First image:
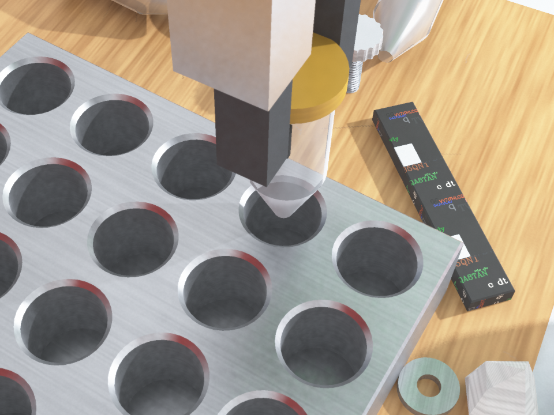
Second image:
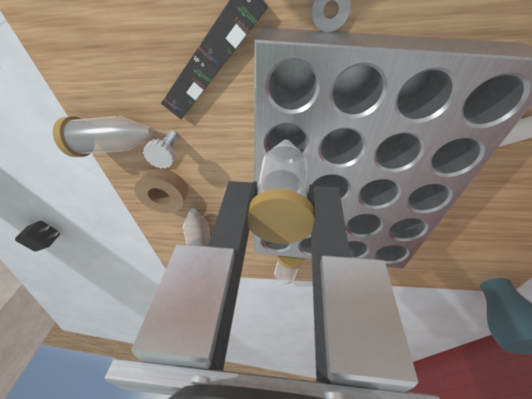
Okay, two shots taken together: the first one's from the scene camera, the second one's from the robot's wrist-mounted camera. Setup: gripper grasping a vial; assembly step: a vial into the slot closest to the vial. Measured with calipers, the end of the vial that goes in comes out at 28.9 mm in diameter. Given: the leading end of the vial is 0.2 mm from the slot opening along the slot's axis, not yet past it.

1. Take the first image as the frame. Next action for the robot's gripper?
It's lined up and straight, so guide it straight in.
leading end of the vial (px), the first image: (283, 210)
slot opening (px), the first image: (282, 210)
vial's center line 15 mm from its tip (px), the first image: (285, 186)
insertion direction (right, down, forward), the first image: [-0.02, 0.59, 0.81]
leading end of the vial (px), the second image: (286, 144)
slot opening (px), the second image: (286, 144)
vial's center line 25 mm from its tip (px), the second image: (284, 164)
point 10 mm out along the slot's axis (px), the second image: (285, 151)
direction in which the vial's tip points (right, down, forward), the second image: [0.10, -0.69, 0.72]
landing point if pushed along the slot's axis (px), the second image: (286, 143)
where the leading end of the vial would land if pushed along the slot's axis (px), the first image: (283, 210)
